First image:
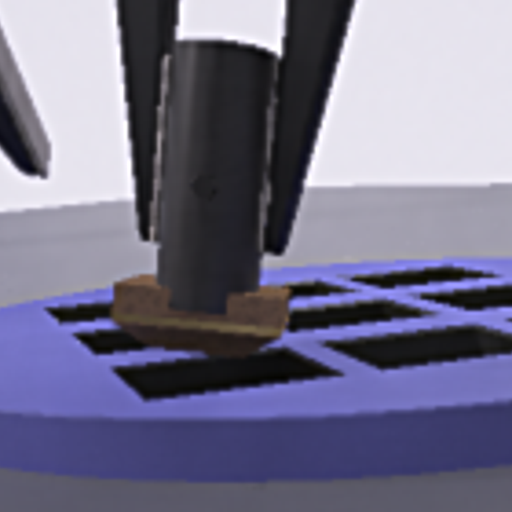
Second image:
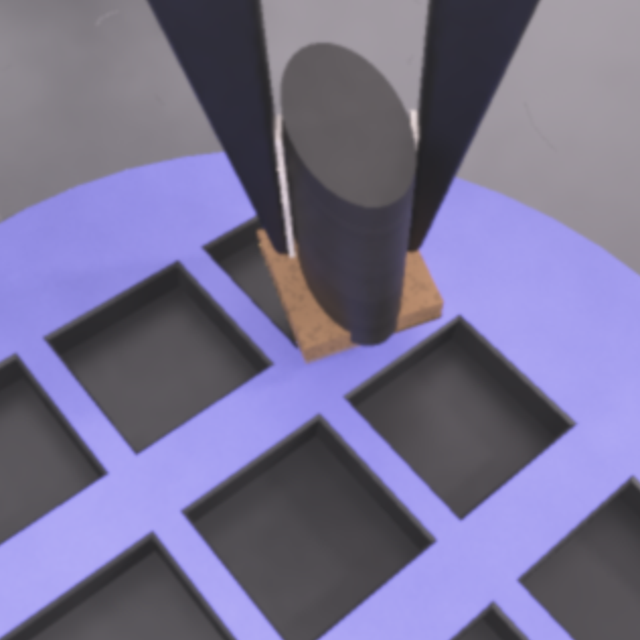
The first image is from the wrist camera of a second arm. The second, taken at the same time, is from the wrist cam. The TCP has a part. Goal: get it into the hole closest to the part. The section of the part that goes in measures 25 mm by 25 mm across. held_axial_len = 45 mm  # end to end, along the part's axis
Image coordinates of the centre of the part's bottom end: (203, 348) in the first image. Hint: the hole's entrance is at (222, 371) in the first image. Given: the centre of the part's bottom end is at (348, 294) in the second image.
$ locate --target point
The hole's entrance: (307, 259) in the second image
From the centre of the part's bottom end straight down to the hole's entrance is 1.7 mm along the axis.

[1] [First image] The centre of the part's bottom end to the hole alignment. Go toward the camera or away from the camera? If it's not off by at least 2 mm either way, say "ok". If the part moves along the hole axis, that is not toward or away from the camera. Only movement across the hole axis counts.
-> Toward
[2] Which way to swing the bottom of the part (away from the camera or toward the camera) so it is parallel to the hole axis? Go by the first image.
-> Away
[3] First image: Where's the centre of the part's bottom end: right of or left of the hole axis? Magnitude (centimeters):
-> Left, 0.3 cm
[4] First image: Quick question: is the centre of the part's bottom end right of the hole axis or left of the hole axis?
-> Left
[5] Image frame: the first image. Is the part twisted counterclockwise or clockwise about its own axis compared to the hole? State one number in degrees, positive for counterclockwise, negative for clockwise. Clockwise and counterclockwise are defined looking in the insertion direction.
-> -20
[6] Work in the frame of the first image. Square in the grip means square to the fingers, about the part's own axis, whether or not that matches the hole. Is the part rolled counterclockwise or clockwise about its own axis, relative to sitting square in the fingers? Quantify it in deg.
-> Counterclockwise, 20°
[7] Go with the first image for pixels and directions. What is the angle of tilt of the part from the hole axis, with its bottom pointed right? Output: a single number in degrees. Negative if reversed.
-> -9
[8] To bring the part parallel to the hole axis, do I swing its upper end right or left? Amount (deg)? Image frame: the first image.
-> Left, 9°
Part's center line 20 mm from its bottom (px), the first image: (213, 220)
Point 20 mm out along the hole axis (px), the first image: (211, 235)
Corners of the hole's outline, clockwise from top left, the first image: (112, 367), (282, 347), (342, 375), (149, 400)
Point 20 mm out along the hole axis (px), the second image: (316, 183)
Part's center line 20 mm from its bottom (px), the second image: (347, 231)
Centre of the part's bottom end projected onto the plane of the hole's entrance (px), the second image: (347, 300)
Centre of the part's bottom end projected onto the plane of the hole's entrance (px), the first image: (203, 358)
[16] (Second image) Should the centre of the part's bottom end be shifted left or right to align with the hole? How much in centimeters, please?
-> Left, 0.9 cm
